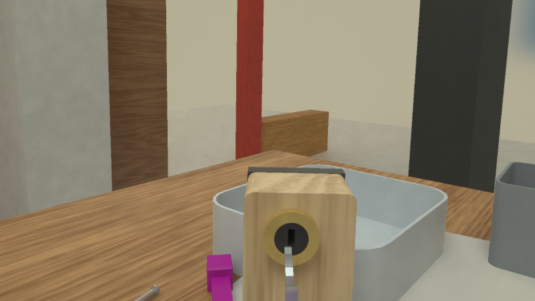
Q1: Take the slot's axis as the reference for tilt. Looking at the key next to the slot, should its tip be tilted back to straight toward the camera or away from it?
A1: Its tip should be tilted back away from the camera.

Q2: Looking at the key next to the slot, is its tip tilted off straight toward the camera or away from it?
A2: Its tip is tilted off toward the camera.

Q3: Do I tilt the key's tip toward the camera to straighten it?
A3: No.

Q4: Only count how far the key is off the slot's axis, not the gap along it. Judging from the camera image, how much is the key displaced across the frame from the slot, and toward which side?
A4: 1.9 mm toward the left

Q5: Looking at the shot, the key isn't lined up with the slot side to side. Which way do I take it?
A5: Right
